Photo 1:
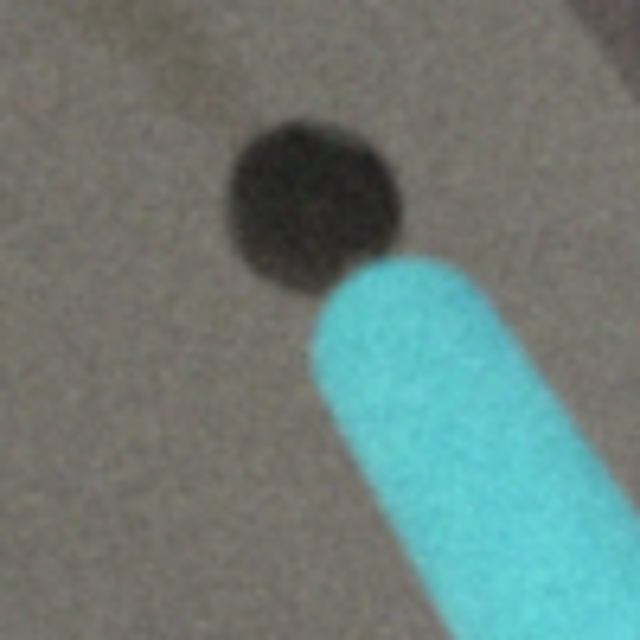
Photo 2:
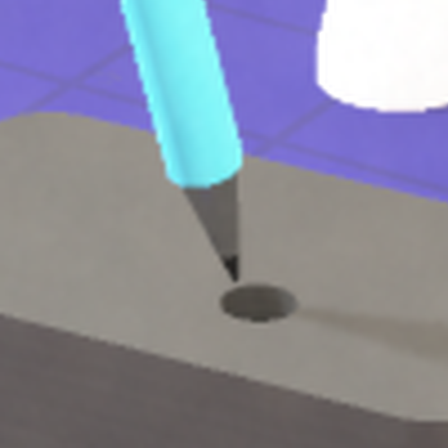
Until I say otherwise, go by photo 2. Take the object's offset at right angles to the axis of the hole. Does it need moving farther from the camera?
No.

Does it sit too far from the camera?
Yes.

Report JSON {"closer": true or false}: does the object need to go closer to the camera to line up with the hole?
{"closer": true}

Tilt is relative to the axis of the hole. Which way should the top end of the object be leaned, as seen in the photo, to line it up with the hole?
Right

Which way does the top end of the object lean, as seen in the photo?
Left

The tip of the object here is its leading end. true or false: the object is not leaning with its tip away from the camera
false

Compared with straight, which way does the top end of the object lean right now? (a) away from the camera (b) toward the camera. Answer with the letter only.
b

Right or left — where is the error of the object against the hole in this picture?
Left
